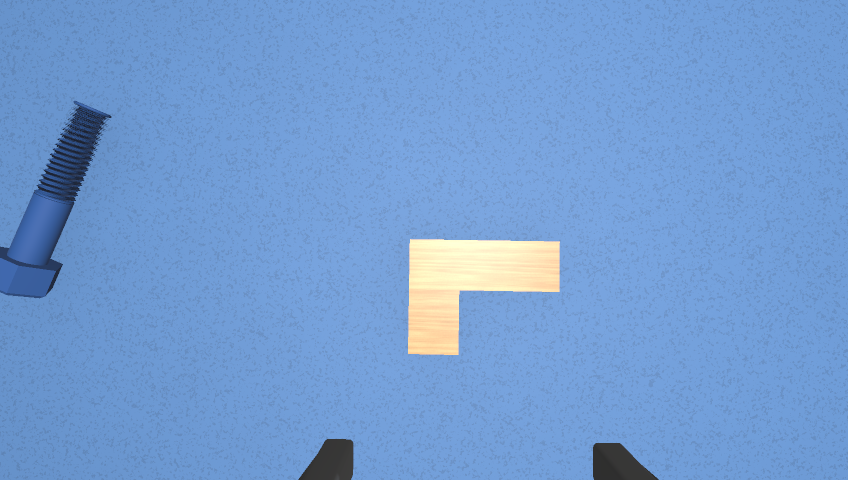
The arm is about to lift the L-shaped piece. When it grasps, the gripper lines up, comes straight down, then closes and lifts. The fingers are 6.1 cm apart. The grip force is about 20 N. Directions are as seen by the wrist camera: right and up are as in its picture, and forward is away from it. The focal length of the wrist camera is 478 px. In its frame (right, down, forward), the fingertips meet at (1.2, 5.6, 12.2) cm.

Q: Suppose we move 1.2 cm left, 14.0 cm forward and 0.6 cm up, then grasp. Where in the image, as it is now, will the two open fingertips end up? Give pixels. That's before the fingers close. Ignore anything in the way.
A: (368, 331) and (480, 332)

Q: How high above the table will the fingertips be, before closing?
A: 2.3 cm

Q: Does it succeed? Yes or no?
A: No
